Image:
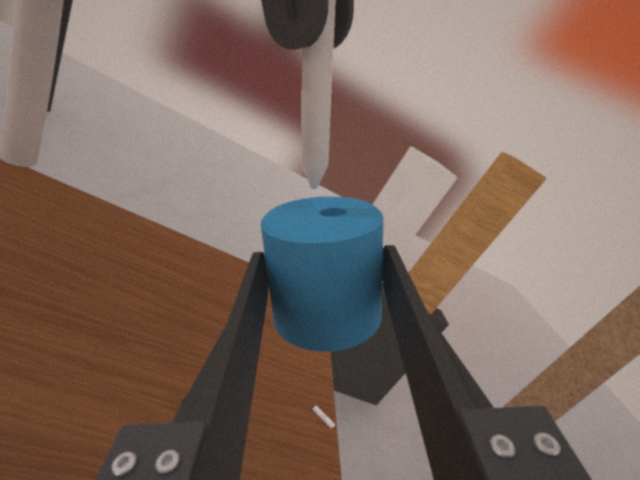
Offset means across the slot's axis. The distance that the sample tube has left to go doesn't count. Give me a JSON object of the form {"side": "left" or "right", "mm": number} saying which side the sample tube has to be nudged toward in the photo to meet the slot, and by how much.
{"side": "right", "mm": 7.4}
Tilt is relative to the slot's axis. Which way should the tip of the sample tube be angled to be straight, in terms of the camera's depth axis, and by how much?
Toward the camera, 2.9°
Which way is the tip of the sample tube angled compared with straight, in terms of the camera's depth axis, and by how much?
Away from the camera, 2.9°
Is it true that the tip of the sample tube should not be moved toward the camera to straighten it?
No
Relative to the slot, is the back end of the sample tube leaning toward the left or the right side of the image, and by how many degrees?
Toward the right side, 5.1 degrees
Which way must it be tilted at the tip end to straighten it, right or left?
right
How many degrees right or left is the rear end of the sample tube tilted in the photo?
5.1° right.
